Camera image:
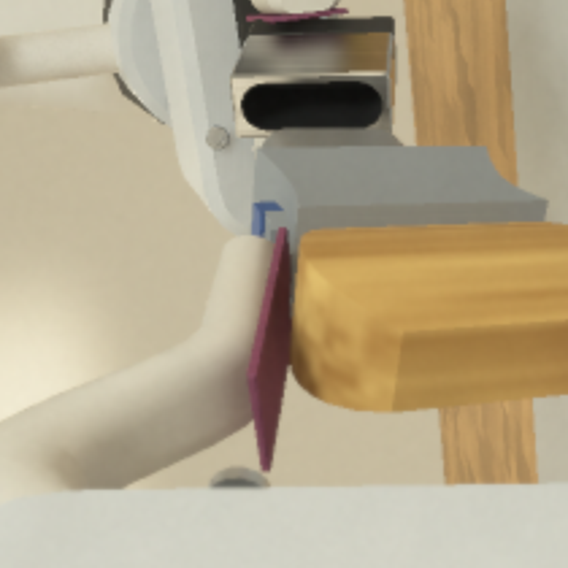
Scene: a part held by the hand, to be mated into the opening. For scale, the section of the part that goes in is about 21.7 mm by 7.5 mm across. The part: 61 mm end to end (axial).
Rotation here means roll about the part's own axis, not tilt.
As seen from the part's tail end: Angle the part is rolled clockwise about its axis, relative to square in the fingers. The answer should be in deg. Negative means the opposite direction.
10

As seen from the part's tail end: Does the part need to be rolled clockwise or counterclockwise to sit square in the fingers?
Counterclockwise

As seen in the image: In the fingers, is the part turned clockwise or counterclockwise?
Clockwise
